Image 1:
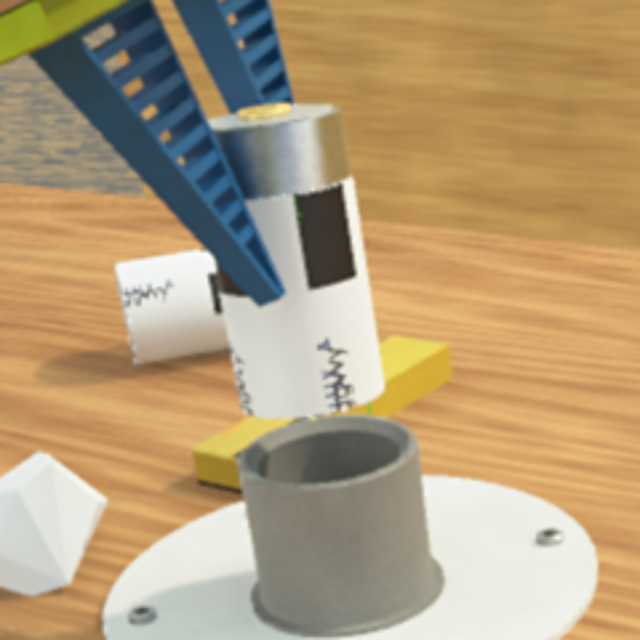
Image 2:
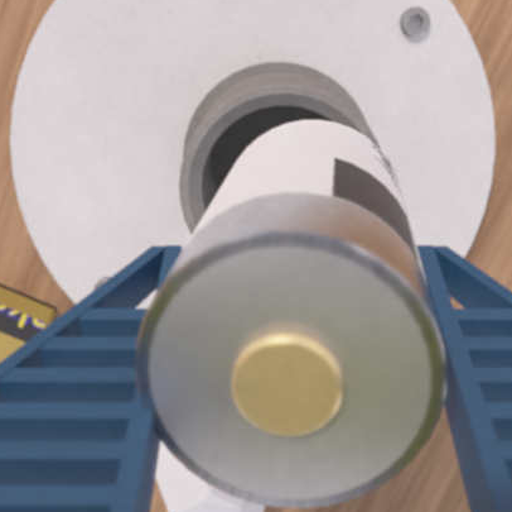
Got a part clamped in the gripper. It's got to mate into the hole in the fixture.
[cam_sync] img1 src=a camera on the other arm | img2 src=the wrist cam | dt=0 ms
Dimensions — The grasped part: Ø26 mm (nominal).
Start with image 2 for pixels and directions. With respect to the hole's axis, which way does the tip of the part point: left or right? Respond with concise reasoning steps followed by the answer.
Tip at (312, 208)
50 mm back along its center line: (287, 381)
If it were straight, that would be at (358, 352)
The difference has a component of 70.2 px left
At about 12.17 px/mm, that's 70.2 / 12.17 = 5.8 mm
Its back end leans asin(5.8 / 50) = 7° that way, so its tip points right
Final answer: right

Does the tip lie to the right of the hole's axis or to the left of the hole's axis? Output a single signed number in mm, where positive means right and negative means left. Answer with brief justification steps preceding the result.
Tip at (312, 208), hole at (283, 190)
Gap along the axis ≈ 11.6 mm
Pushed straight in, it lands at (307, 191)
Its miss has a component of 23.7 px right
Scale that way ≈ 6.22 px/mm
Offset = 23.7 / 6.22 = 3.8 mm
Final answer: 3.8

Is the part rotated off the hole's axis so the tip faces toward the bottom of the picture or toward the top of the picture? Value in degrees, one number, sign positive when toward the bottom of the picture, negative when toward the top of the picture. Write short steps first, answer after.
Tip at (312, 208)
50 mm back along its center line: (287, 381)
If it were straight, that would be at (358, 352)
The difference has a component of 30.8 px toward the bottom of the picture
At about 11.18 px/mm, that's 30.8 / 11.18 = 2.8 mm
Its back end leans asin(2.8 / 50) = 3° that way, so its tip points toward the top of the picture
Final answer: -3
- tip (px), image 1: (313, 399)
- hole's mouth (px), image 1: (327, 449)
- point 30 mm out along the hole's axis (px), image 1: (305, 294)
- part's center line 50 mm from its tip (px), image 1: (265, 115)
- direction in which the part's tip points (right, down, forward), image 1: [0.12, 0.92, 0.38]
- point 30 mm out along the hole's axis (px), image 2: (292, 242)
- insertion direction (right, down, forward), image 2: [-0.02, -0.28, 0.96]
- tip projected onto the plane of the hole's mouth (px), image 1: (321, 457)

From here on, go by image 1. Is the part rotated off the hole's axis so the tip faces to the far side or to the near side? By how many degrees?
near side, 7°

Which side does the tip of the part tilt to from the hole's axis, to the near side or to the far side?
near side

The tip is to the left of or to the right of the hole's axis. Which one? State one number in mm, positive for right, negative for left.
-1.3

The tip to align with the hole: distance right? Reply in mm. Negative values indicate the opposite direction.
1.3
